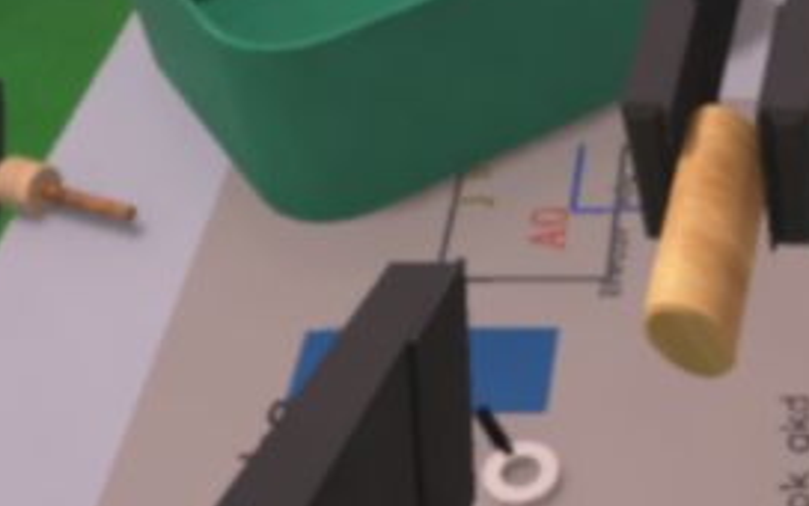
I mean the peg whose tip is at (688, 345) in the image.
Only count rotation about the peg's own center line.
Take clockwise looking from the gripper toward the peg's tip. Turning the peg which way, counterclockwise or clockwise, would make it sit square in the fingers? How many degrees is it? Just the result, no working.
Counterclockwise, 24.8 degrees

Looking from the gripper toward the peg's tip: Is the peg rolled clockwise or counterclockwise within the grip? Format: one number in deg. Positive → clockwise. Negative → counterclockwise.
24.8
